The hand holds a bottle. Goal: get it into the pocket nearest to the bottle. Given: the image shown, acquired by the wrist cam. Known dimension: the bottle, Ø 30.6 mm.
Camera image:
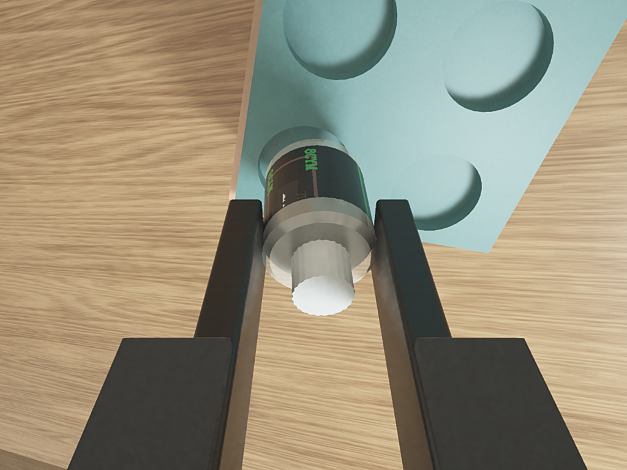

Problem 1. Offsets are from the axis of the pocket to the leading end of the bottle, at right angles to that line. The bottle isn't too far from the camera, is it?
No, it isn't.
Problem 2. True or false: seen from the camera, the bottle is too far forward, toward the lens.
True
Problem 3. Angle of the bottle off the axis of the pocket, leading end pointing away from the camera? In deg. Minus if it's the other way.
-6
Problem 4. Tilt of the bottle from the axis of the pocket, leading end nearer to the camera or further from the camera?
nearer
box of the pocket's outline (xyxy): [257, 126, 351, 208]
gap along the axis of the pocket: 10.6 mm
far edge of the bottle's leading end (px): (313, 209)
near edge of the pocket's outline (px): (303, 126)
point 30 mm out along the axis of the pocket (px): (304, 221)
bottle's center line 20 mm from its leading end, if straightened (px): (314, 213)
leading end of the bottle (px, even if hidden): (313, 177)
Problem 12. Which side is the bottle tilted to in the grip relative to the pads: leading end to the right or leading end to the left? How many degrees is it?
3° left
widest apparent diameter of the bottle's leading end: 83 px
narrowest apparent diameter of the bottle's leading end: 68 px
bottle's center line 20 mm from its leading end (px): (317, 218)
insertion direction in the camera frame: [-0.01, -0.61, 0.79]
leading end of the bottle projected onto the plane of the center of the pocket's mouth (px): (313, 161)
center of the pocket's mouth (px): (304, 169)
